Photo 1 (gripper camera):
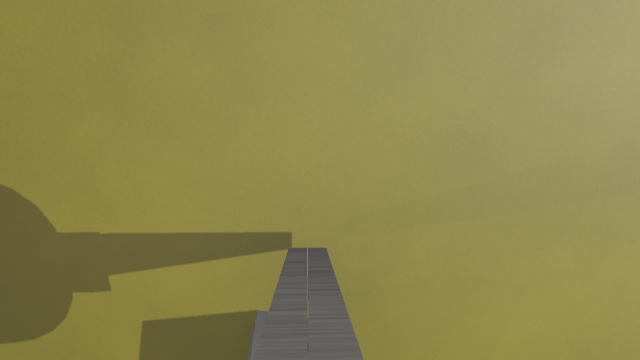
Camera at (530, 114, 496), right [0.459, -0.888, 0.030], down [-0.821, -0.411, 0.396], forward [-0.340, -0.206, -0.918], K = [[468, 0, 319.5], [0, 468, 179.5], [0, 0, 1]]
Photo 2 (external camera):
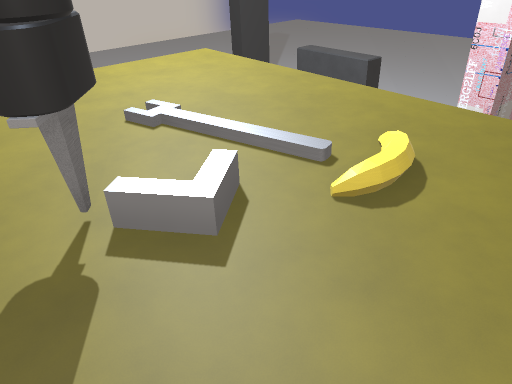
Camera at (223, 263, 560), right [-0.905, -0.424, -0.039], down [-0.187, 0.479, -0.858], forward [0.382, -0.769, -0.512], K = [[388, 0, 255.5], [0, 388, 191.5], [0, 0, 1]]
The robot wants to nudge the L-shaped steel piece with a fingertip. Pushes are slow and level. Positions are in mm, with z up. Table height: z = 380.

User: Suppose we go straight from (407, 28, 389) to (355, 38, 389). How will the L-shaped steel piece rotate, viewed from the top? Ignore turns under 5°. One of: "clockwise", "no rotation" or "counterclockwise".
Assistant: clockwise
